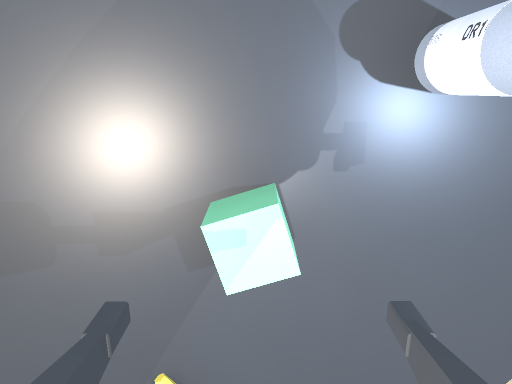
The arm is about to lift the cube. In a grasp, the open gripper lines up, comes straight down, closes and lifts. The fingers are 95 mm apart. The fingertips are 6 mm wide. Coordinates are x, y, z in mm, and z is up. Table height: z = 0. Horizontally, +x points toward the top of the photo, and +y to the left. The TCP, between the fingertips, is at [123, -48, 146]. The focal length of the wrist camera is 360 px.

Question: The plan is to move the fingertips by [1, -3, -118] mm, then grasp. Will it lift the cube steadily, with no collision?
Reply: Yes

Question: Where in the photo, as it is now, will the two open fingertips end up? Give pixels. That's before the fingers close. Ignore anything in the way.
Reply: [193, 208] and [332, 208]

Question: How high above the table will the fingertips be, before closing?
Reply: 28 mm

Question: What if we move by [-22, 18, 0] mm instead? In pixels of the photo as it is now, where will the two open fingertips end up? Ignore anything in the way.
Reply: [90, 361] and [335, 361]

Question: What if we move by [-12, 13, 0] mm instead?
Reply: [99, 338] and [350, 338]

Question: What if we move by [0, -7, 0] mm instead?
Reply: [148, 311] and [404, 311]

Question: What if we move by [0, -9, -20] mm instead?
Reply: [168, 283] and [392, 283]

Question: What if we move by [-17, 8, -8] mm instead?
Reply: [121, 337] and [356, 337]

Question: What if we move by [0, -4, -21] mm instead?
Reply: [156, 282] and [379, 282]

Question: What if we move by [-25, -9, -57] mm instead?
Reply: [187, 290] and [362, 289]
